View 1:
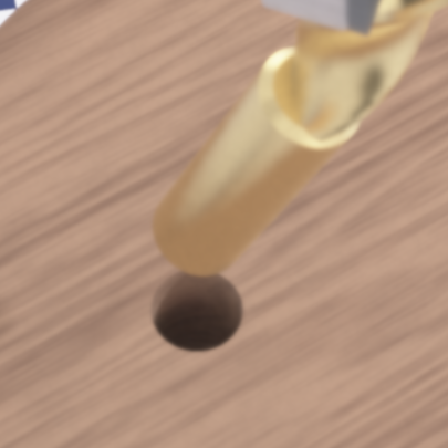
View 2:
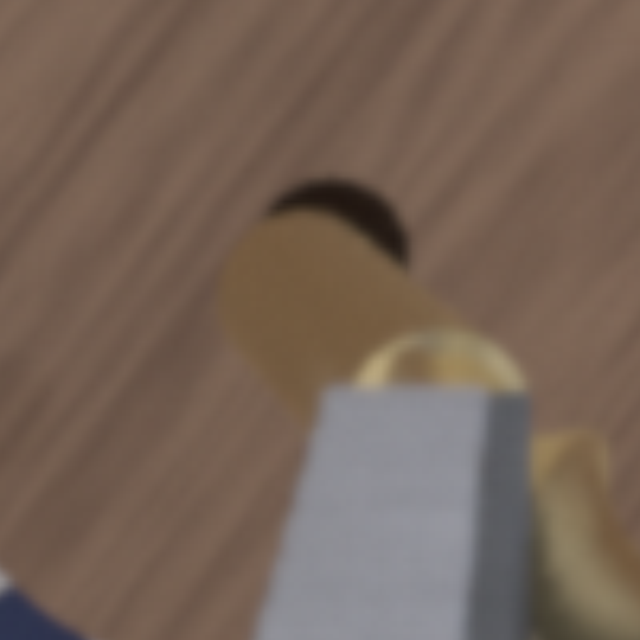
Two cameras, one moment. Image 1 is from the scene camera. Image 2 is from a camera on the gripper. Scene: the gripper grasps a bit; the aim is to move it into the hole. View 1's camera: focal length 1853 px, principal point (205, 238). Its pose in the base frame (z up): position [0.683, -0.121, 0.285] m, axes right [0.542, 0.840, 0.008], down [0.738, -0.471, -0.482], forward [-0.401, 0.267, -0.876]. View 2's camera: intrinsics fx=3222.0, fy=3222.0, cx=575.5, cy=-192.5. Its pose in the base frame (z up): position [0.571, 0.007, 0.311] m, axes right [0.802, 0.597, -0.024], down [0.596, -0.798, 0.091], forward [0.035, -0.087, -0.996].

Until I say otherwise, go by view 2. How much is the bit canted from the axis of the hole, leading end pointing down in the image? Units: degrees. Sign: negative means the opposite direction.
1
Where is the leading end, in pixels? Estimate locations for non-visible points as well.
(295, 290)
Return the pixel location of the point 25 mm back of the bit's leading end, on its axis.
(374, 366)
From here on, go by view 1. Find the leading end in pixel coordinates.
(195, 234)
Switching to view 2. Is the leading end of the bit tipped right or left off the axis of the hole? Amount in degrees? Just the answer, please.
19° left
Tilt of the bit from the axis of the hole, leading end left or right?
left
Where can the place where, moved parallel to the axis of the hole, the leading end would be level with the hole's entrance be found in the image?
(320, 236)
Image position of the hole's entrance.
(331, 255)
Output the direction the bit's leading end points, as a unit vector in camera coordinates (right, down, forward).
[-0.30, -0.07, 0.95]
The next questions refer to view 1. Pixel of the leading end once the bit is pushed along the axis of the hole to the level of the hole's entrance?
(194, 298)
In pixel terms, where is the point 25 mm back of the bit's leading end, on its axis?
(260, 157)
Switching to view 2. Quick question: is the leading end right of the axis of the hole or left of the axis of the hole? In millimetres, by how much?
0.9 mm left
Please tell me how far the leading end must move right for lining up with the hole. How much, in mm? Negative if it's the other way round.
0.9
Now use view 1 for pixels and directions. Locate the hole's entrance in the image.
(197, 310)
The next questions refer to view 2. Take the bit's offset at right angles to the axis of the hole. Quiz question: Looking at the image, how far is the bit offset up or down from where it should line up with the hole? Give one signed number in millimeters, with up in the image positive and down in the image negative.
+1.6 mm
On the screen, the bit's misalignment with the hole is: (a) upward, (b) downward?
(a) upward
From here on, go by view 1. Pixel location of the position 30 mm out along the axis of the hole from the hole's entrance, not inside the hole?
(197, 203)
